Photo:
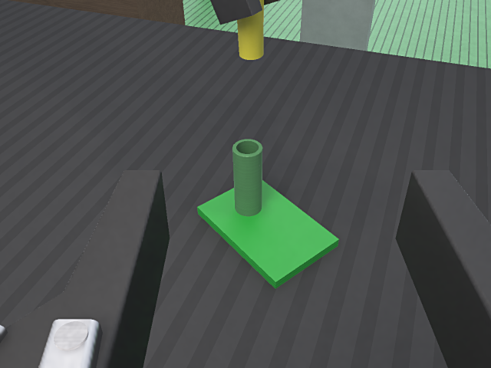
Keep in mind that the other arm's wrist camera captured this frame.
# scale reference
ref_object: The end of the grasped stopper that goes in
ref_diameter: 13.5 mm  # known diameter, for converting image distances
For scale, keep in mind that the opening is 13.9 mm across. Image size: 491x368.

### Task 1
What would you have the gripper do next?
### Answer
Tilt the grasped stopper's rear end 2 deg away from the camera, pivoting on its leading end. Shift the grasped stopper 3 mm left and 1 mm away from the camera. Then guide it straight in.
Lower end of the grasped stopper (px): (251, 54)
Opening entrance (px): (247, 147)
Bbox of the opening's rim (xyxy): [236, 140, 258, 154]
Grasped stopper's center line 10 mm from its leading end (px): (250, 36)
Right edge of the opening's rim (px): (258, 147)
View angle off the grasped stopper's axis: 63 deg
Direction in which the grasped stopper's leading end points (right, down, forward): [0.04, 0.73, 0.68]
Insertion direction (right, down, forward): [0.01, 0.76, 0.65]
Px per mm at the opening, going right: 1.6
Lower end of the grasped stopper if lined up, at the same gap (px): (246, 53)
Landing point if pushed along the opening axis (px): (251, 148)
